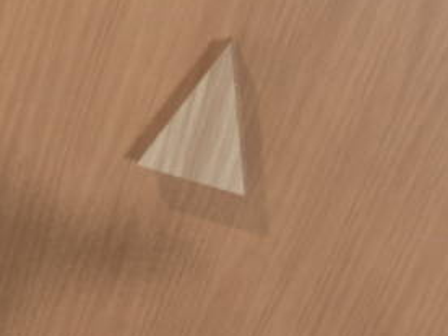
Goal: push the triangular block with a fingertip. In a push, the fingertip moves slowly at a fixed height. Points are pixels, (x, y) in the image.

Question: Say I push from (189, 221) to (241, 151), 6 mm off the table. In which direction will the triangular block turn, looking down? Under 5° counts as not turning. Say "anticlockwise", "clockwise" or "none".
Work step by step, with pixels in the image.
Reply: In the image, it goes mostly up.
The center of mass is at (206, 130).
The push's line passes right of the center of mass.
Pushing up, right of the center of mass, turns it counterclockwise.
Answer: anticlockwise
